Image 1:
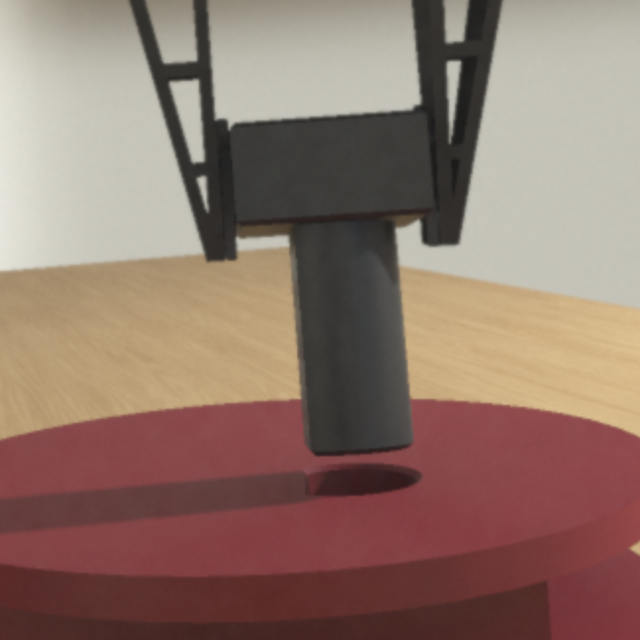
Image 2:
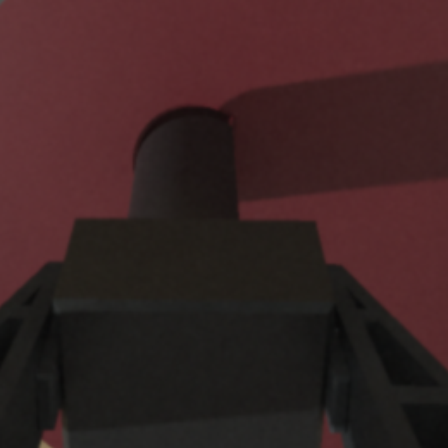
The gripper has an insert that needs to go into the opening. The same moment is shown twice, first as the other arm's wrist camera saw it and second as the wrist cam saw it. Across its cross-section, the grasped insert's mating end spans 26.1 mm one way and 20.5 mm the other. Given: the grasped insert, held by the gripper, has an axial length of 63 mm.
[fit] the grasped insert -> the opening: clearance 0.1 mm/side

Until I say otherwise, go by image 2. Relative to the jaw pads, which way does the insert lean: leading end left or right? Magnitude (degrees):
0.0°
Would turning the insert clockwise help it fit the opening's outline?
Yes.
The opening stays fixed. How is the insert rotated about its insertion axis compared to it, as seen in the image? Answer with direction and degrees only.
counterclockwise 2.6 degrees
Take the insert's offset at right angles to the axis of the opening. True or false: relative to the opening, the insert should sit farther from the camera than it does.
True
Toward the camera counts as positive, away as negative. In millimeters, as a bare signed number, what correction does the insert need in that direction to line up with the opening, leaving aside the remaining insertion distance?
-2
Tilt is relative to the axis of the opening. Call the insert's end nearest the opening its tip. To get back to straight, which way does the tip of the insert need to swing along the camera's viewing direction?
Away from the camera
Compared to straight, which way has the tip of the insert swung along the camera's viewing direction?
Toward the camera
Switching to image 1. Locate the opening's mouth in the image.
[348, 478]
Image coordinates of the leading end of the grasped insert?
[346, 450]
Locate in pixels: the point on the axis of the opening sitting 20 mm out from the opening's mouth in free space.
[341, 376]
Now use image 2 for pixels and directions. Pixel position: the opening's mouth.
[195, 162]
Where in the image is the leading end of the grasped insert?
[196, 167]
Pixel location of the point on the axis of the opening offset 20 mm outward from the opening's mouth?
[194, 204]
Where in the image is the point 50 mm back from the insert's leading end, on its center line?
[193, 342]
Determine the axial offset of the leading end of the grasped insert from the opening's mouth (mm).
6 mm
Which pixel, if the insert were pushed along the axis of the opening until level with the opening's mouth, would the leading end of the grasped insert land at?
[196, 156]
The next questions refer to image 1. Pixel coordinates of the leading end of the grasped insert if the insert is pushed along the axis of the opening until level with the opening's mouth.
[348, 480]
